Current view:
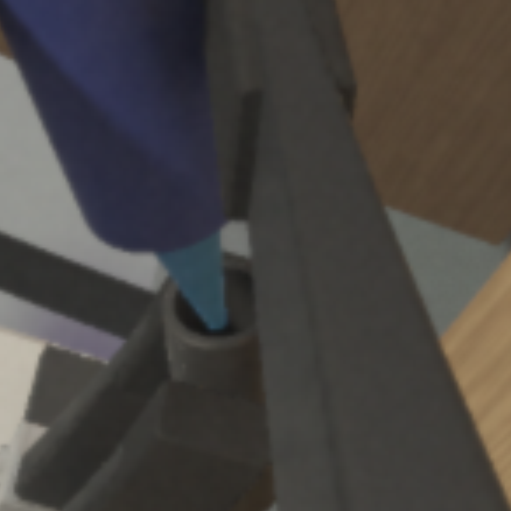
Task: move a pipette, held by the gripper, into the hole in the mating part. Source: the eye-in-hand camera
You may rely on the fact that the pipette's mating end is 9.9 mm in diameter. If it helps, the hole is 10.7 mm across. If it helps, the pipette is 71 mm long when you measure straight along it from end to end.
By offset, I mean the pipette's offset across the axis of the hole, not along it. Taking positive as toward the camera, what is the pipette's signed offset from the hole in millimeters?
+5 mm

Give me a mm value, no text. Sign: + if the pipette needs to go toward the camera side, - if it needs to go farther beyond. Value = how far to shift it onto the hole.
-5

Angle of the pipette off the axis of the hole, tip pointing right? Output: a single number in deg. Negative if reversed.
9

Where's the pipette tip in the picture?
[216, 322]

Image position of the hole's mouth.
[219, 301]

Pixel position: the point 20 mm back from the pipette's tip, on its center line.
[174, 208]

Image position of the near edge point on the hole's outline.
[222, 337]

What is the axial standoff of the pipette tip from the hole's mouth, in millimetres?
3

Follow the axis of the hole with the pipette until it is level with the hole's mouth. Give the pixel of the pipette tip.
[218, 336]
